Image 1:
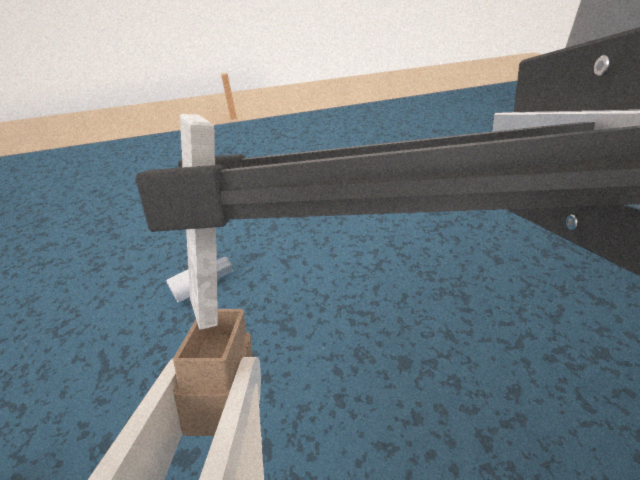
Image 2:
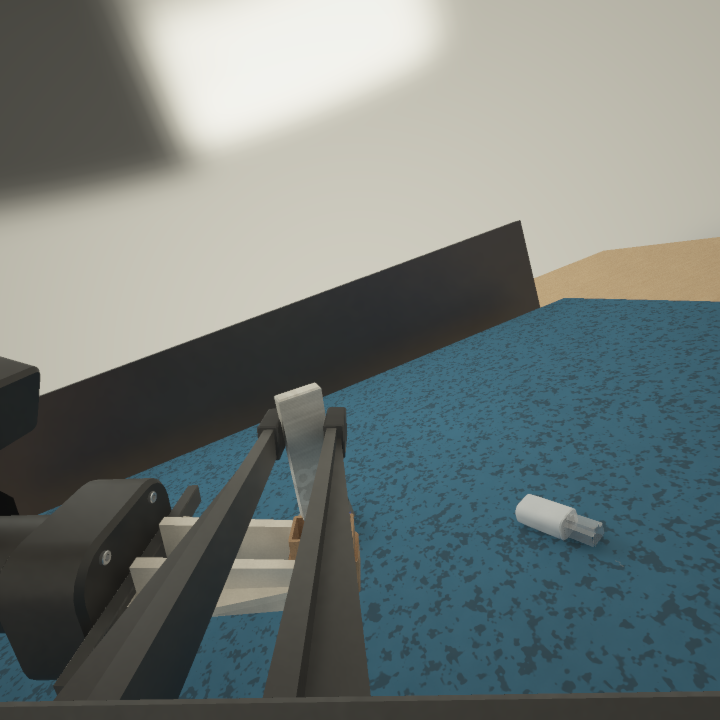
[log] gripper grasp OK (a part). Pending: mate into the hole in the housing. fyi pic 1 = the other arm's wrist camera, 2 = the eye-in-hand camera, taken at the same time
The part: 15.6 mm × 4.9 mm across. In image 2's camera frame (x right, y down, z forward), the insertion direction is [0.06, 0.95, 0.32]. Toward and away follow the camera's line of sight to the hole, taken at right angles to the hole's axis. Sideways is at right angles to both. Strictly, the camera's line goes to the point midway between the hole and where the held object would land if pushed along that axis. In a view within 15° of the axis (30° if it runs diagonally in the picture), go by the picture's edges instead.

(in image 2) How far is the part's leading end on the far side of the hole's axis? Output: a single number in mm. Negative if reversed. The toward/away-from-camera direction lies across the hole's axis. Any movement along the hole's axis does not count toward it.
1.8

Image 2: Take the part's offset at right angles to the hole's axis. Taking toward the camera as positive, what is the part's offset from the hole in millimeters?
-1.8 mm

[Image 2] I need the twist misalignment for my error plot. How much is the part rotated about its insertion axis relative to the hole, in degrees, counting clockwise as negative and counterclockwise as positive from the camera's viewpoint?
28°

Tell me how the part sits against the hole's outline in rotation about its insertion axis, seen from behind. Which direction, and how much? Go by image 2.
Counterclockwise, 28 degrees

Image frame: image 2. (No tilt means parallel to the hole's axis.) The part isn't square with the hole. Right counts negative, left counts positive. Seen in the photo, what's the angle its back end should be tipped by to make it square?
-3°

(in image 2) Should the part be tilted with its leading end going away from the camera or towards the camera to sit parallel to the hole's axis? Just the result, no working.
towards

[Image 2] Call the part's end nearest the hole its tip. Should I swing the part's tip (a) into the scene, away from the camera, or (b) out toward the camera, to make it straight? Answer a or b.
b

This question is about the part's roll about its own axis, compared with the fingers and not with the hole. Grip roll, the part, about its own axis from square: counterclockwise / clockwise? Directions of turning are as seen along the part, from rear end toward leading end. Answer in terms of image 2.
counterclockwise

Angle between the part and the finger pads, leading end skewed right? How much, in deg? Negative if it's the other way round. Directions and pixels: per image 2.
4
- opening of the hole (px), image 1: [212, 332]
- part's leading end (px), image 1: [203, 313]
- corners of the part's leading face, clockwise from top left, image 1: [192, 301], [204, 299], [215, 326], [201, 329]
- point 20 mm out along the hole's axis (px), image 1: [204, 274]
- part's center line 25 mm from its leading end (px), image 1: [200, 237]
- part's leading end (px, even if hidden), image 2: [320, 509]
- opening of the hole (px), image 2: [322, 527]
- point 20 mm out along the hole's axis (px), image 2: [317, 485]
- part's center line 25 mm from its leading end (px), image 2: [311, 460]
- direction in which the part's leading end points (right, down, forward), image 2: [0.10, 0.90, 0.42]
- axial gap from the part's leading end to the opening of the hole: 7.0 mm
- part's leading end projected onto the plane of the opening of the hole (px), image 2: [322, 523]
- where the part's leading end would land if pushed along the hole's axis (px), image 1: [206, 332]

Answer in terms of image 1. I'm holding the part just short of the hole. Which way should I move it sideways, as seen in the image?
Right.

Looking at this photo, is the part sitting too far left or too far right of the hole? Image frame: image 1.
It's sitting too far left.

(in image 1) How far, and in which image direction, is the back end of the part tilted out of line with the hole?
5° to the right
